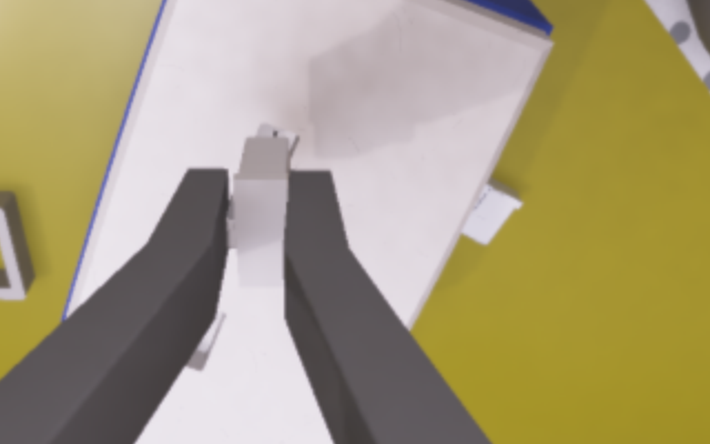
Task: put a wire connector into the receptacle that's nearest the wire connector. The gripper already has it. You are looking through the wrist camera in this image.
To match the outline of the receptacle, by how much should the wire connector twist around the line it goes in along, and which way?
Clockwise, 21°.
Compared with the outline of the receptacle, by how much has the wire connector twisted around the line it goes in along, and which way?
Anticlockwise, 21°.
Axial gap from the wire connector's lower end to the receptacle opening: 16.0 mm
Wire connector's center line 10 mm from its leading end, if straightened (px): (264, 213)
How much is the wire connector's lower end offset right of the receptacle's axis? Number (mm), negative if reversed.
1.0
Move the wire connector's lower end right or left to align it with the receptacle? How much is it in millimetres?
1.0 mm left
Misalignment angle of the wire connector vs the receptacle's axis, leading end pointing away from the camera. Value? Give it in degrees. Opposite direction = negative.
0
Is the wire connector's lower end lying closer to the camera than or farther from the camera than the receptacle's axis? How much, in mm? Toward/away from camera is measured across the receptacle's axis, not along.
5.6 mm closer
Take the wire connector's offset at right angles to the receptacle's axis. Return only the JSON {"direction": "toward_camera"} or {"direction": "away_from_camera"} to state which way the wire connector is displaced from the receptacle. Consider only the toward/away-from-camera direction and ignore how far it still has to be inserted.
{"direction": "toward_camera"}
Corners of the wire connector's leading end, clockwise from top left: (245, 135), (289, 136), (292, 226), (249, 226)
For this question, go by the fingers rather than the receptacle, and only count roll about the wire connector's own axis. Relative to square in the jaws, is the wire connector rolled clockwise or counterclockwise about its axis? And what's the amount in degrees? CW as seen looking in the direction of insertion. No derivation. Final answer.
1 deg counterclockwise
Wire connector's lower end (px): (269, 182)
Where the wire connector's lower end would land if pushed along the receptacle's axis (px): (274, 140)
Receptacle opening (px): (265, 168)
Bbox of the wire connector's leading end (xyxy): [245, 135, 292, 226]
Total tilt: 0 deg
